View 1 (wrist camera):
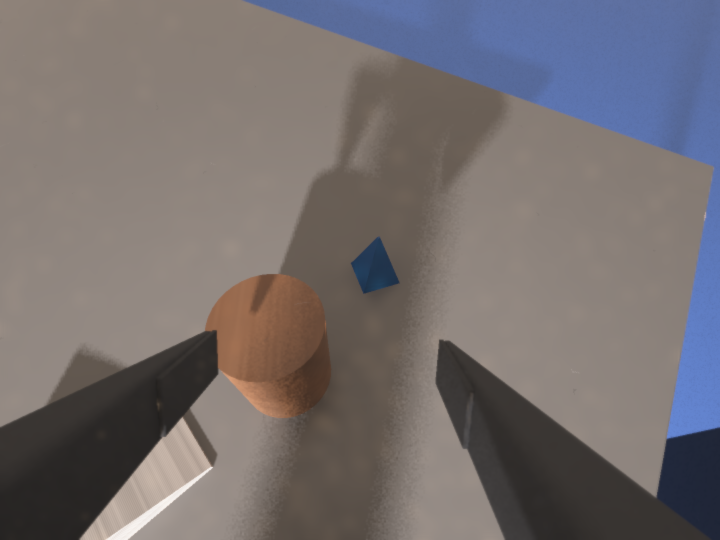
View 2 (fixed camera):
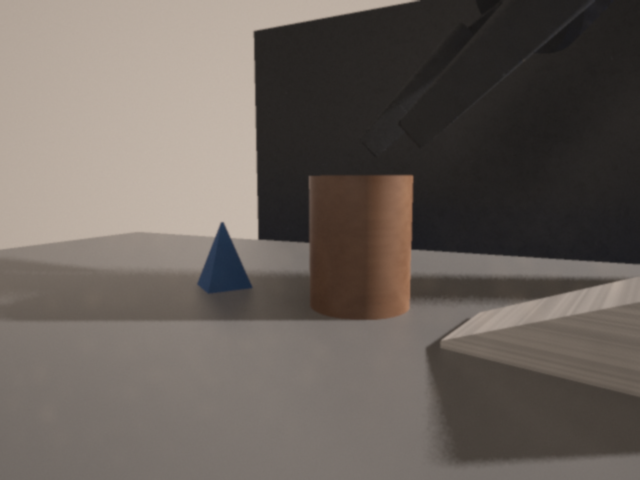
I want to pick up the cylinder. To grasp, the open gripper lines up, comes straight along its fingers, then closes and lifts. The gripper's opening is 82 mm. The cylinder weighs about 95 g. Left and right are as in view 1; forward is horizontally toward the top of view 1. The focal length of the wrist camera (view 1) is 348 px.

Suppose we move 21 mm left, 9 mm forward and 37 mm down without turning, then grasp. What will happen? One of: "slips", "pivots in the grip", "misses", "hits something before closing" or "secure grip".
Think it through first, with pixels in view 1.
Open fingertips: [202, 361] and [374, 368]
Their height above the table: 52 mm
Way in: clear.
The fingers overlap it by 22 mm from their tips.
Width at the pads: 49 mm
Once gripped, the pads press on it about 25° from head-on.
Weight: about 95 g
Center of mass: [278, 351]
The pads can hold that.
Answer: secure grip
